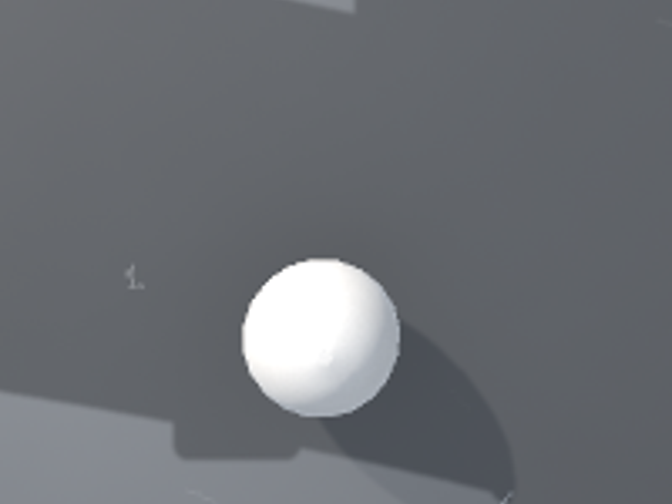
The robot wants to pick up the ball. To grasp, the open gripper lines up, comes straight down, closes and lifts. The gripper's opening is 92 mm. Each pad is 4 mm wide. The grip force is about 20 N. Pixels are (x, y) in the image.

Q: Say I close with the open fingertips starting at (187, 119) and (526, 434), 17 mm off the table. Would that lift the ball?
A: No.
